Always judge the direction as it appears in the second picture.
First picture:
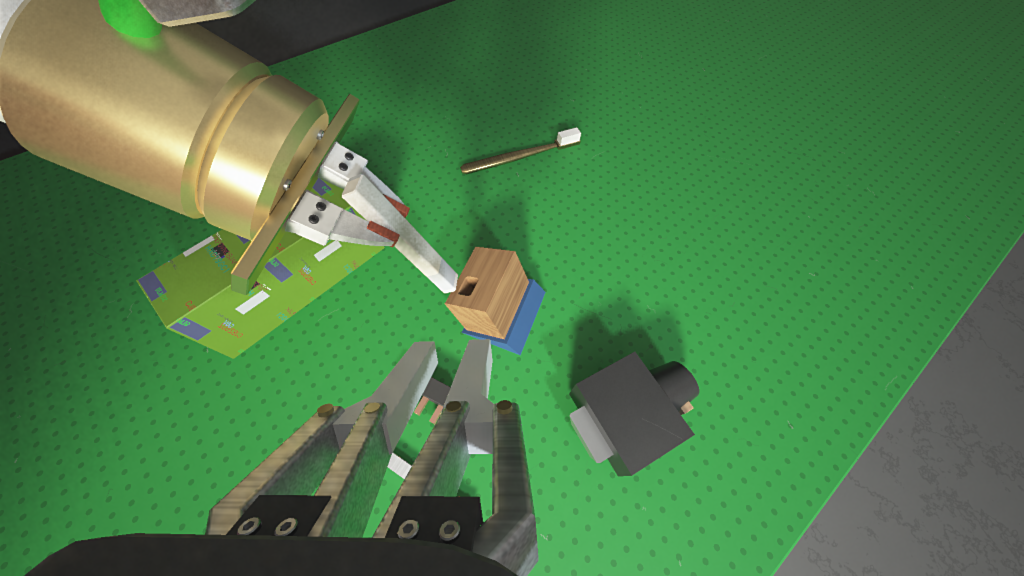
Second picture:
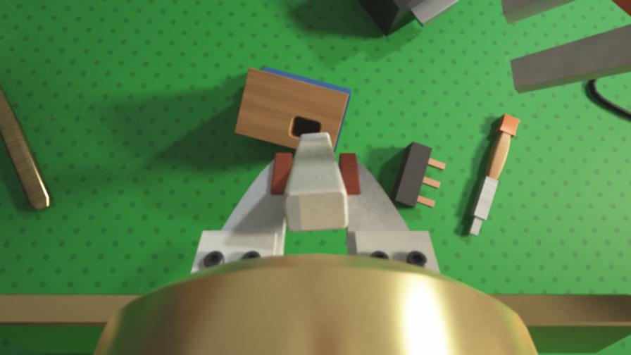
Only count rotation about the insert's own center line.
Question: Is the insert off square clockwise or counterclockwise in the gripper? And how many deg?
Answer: counterclockwise, 4 degrees
